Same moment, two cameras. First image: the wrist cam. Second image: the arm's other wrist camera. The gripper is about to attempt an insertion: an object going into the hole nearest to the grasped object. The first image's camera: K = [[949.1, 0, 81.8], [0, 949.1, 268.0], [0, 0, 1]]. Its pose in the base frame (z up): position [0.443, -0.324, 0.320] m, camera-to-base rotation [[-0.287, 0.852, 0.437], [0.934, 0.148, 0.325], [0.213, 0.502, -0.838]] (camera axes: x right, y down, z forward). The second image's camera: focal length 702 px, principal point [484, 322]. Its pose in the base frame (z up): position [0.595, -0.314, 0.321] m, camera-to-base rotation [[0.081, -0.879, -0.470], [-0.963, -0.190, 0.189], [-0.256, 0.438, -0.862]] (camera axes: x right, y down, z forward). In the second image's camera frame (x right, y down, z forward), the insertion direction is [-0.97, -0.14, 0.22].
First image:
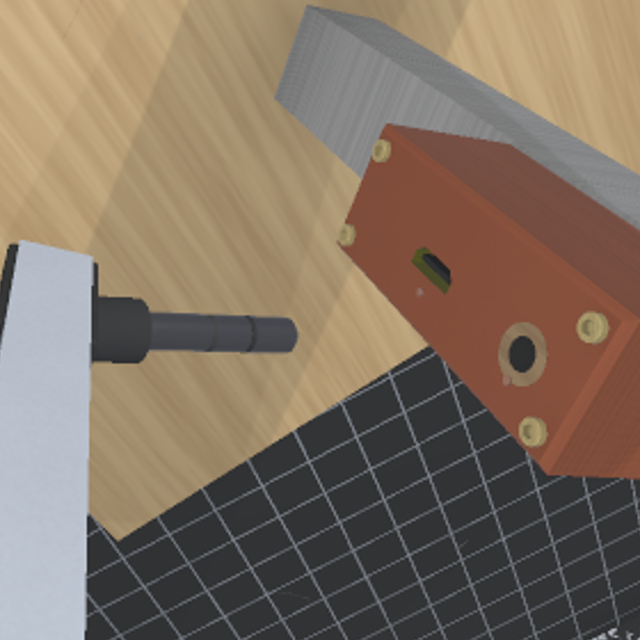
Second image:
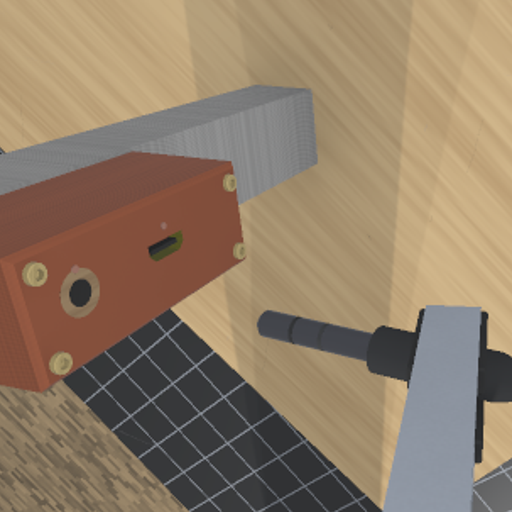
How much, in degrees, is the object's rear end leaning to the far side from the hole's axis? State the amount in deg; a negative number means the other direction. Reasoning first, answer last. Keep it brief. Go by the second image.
Tip at [263, 322]
50 mm back along its center line: [463, 369]
If it were straight, that would be at [471, 355]
The difference has a component of 4.7 px to the near side
At about 1.09 px/mm, that's 4.7 / 1.09 = 4.3 mm
Its rear end leans asin(4.3 / 50) = 5° that way, so its tip points to the far side
=> -5
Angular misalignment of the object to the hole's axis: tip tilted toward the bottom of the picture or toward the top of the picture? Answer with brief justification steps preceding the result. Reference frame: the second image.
Tip at [263, 322]
50 mm back along its center line: [463, 369]
If it were straight, that would be at [471, 355]
The difference has a component of 15.1 px toward the bottom of the picture
At about 4.73 px/mm, that's 15.1 / 4.73 = 3.2 mm
Its rear end leans asin(3.2 / 50) = 4° that way, so its tip points toward the top of the picture
=> up
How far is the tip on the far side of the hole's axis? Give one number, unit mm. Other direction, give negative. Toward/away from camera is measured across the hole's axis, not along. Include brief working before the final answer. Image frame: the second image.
The second image: tip at [263, 322], hole at [80, 292]
The first image: tip at [290, 335], hole at [522, 354]
Let g be the gap along the axis, d the offset away from the second image's camera, and s the offset downward in the second image
s ≈ 0.3 mm
In the second image it looks 37.0 mm out along the axis: 0.74 g + 0.67 d = 37.0
In the first image it looks 0.3 mm across the axis (down is positive): -0.88 d - 0.47 s = 0.3
Solving: g = 50.5 mm, d = -0.5 mm
=> -0.5
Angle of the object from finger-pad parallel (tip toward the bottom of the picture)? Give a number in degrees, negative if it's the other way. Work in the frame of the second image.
0
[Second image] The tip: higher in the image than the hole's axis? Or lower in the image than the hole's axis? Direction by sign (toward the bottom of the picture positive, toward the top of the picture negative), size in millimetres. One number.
0.3
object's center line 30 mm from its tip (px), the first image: [137, 330]
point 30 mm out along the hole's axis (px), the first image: [388, 342]
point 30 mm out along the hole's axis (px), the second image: [186, 309]
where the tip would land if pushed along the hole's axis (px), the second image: [78, 293]
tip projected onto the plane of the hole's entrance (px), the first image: [523, 356]
